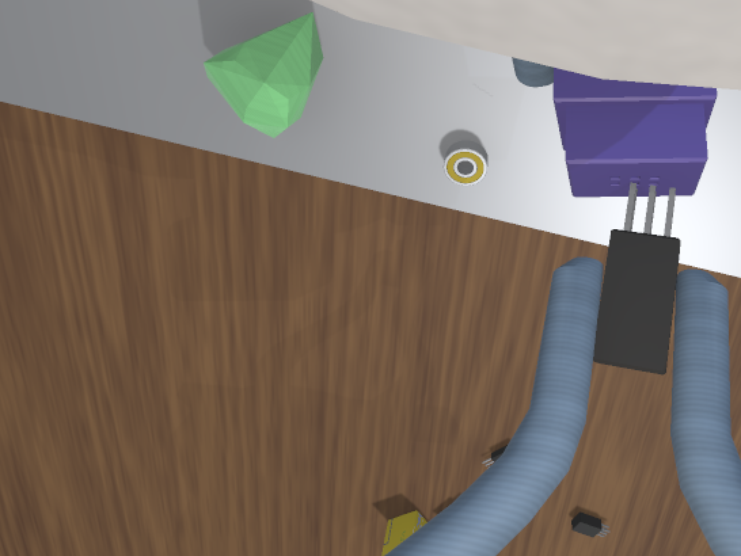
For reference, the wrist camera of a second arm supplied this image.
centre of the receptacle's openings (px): (634, 181)
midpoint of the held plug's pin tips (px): (653, 189)
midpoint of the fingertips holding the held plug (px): (639, 273)
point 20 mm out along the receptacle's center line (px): (640, 343)
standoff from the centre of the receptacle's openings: 0.7 mm
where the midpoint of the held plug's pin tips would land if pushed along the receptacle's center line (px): (653, 184)
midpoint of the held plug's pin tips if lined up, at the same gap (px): (634, 186)
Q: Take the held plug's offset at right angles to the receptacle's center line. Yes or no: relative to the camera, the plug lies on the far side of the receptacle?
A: Yes
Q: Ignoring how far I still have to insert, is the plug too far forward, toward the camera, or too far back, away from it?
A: It's too far back.
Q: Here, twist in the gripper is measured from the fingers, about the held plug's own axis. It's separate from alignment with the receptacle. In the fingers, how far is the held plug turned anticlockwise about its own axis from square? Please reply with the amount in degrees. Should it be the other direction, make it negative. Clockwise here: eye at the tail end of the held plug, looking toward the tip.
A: 4.3
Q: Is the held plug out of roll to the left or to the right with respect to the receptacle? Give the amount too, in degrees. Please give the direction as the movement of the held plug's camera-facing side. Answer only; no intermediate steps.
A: 4.6 deg left
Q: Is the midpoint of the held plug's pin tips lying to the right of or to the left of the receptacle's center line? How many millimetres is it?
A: 2.4 mm right
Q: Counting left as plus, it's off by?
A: -2.4 mm
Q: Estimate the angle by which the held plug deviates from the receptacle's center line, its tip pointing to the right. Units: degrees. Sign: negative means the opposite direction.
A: 9.8
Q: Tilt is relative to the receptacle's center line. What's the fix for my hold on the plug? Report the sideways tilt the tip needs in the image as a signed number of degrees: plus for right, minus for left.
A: -9.8°
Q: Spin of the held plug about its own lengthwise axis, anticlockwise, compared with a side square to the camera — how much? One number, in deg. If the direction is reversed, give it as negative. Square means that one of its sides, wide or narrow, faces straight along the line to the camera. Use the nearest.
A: 3.5
